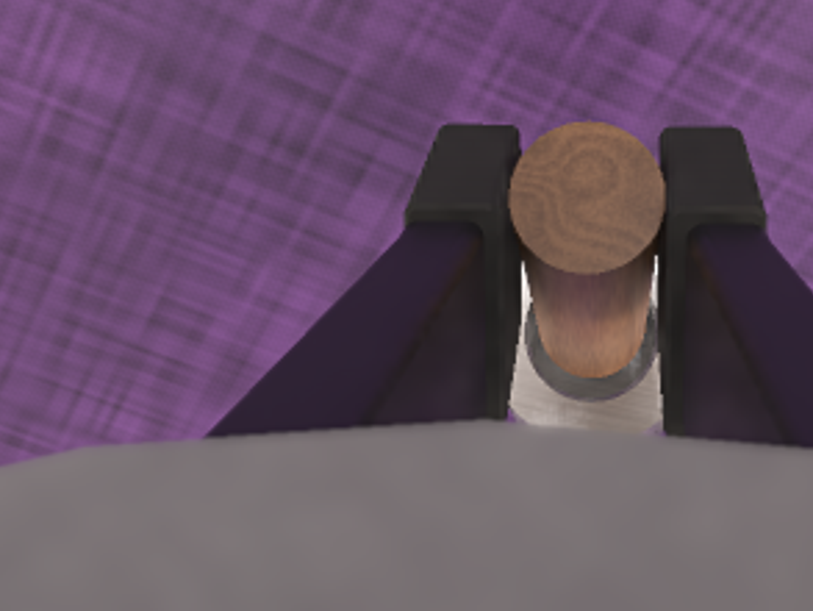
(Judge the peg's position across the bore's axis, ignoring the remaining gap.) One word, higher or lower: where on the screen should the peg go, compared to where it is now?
lower
